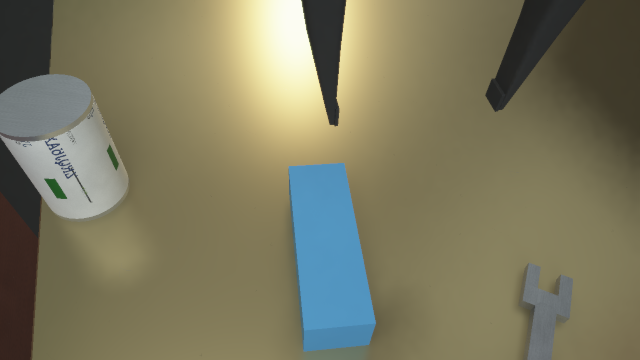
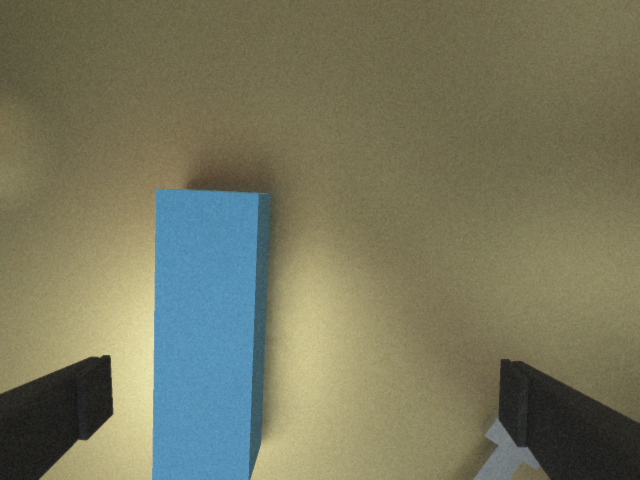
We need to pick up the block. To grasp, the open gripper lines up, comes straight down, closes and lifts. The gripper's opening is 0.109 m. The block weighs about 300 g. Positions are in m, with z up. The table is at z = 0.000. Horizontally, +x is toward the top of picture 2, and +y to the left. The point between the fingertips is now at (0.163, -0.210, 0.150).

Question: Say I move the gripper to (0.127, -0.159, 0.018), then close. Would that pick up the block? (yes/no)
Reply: yes

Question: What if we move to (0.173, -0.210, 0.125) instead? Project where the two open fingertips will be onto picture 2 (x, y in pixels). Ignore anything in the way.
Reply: (146, 327) and (474, 329)
